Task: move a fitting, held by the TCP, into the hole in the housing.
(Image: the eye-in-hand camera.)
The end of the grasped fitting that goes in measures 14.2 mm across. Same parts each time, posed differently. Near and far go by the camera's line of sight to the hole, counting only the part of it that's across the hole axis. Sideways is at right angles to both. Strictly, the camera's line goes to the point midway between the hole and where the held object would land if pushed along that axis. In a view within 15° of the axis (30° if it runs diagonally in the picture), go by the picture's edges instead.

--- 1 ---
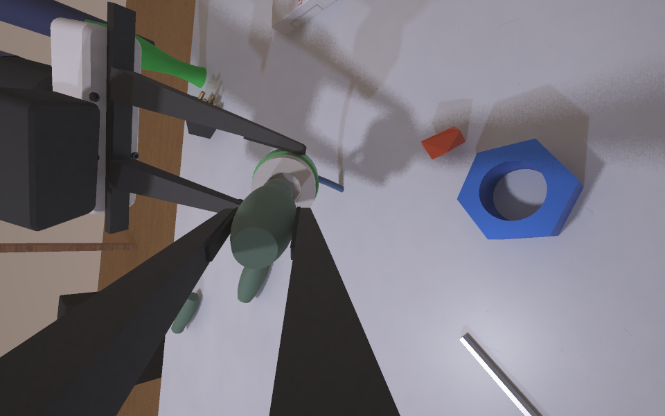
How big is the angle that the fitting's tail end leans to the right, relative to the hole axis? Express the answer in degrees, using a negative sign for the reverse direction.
0

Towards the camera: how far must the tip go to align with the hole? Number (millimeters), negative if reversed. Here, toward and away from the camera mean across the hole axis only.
1.4

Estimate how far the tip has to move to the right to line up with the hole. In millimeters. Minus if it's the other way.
1.8
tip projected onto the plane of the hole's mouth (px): (278, 191)

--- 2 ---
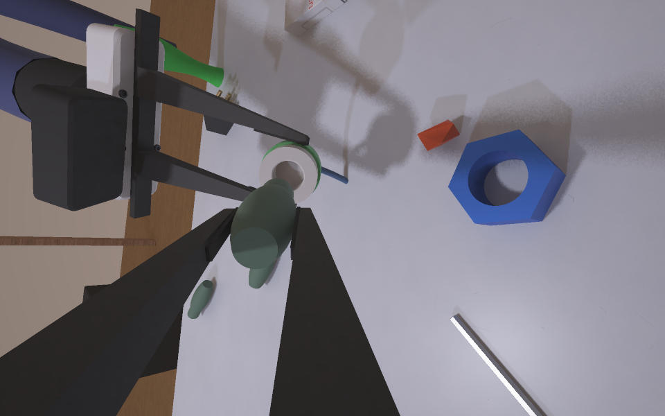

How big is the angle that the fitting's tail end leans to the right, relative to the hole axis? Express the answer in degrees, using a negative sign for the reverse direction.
3

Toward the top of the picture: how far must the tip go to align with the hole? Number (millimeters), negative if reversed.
3.4

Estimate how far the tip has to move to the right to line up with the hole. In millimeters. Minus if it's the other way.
2.1
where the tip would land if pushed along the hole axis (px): (284, 183)

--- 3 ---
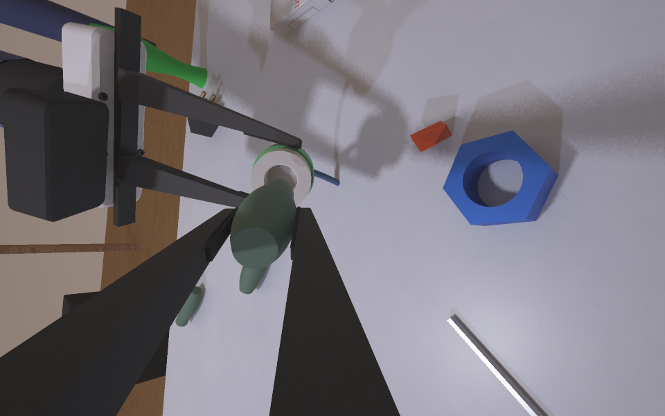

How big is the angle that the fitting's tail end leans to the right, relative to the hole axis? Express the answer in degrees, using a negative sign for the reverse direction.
0

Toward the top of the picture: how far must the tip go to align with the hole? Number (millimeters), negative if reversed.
2.1
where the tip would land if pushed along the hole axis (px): (281, 185)
